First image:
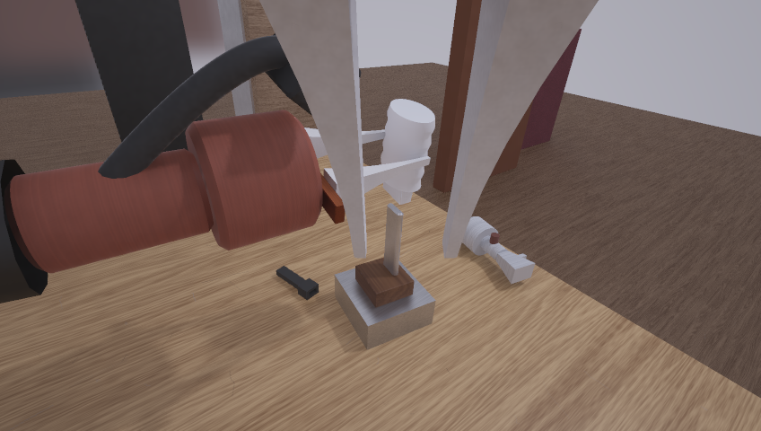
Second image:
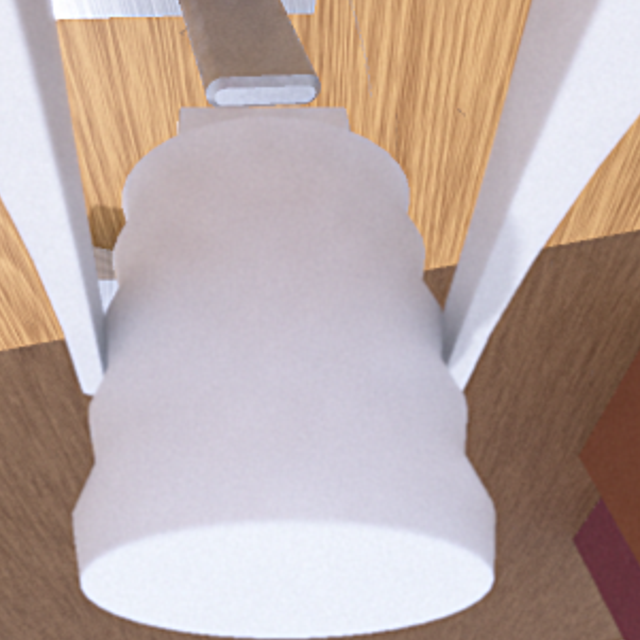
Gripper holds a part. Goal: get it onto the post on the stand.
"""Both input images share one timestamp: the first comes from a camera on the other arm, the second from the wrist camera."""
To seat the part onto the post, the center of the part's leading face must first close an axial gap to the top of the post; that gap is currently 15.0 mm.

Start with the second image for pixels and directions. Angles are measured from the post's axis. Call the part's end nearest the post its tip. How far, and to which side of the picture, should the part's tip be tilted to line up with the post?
9° to the left
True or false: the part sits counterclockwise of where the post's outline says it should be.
True.
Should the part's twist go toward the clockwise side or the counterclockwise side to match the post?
clockwise
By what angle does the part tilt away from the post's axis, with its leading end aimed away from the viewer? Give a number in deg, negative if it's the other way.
+4
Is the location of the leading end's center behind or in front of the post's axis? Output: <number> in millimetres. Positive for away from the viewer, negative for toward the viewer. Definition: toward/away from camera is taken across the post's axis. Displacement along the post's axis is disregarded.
-4.0
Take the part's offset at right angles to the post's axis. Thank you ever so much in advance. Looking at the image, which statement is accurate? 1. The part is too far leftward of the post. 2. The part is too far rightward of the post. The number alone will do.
1
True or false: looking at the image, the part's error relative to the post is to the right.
False
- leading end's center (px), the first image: [396, 194]
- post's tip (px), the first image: [395, 208]
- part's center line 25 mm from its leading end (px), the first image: [401, 167]
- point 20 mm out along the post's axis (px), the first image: [396, 185]
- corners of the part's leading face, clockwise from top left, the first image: [382, 187], [393, 184], [410, 202], [399, 205]
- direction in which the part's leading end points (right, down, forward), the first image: [-0.12, 0.76, 0.64]
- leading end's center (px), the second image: [261, 135]
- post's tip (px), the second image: [265, 95]
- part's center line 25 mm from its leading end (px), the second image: [267, 248]
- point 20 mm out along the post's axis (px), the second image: [293, 168]
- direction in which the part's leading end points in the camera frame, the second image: [0.01, -0.74, 0.67]
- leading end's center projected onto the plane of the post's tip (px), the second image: [242, 82]
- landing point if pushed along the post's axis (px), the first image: [395, 211]
